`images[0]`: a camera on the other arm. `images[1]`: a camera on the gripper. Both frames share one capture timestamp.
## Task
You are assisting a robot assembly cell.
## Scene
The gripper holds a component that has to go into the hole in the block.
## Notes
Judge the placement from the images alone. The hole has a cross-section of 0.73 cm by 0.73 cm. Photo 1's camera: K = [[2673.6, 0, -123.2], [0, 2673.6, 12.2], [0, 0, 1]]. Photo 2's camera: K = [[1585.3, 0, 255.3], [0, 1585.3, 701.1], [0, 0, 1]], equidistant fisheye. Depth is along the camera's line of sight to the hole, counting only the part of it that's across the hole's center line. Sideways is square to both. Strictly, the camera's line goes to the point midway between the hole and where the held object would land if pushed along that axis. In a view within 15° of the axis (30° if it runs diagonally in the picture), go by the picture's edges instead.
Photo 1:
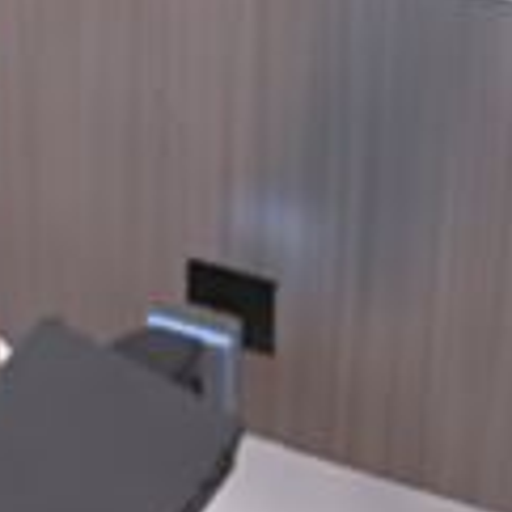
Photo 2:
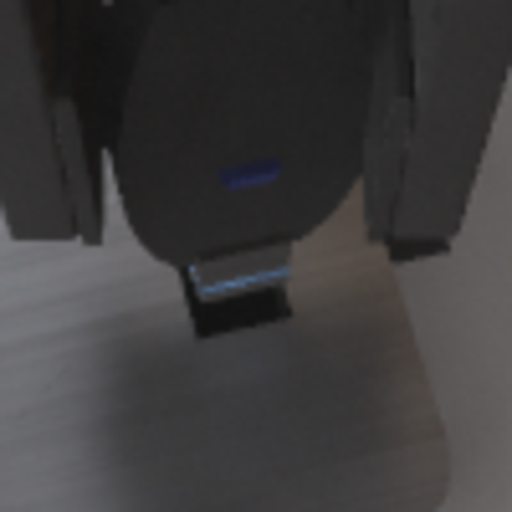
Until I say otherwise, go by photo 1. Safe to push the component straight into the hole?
Yes. It's lined up and straight, so slide it straight in.
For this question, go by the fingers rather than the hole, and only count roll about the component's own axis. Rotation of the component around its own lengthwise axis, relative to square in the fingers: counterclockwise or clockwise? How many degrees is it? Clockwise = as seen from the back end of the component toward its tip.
14° counterclockwise
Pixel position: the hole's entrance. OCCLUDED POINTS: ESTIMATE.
(230, 307)
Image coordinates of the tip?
(211, 333)
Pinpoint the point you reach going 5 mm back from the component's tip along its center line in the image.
(184, 371)
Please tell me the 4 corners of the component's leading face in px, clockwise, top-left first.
(185, 302), (238, 318), (238, 363), (185, 348)
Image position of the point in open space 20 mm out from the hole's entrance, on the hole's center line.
(116, 460)
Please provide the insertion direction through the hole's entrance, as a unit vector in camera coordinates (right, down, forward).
[0.50, -0.46, 0.73]
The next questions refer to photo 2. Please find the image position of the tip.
(232, 265)
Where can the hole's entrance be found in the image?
(232, 285)
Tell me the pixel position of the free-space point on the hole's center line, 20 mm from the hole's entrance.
(230, 158)
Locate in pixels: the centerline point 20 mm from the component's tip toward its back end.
(233, 130)
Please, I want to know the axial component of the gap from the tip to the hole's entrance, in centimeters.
0.36
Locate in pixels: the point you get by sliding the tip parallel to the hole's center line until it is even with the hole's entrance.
(232, 284)
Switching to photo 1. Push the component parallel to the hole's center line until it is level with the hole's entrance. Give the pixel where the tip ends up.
(230, 307)
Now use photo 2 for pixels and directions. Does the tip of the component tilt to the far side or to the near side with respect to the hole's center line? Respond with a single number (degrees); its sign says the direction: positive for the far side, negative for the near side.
0
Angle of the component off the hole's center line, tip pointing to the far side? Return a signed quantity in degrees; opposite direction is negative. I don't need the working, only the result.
0
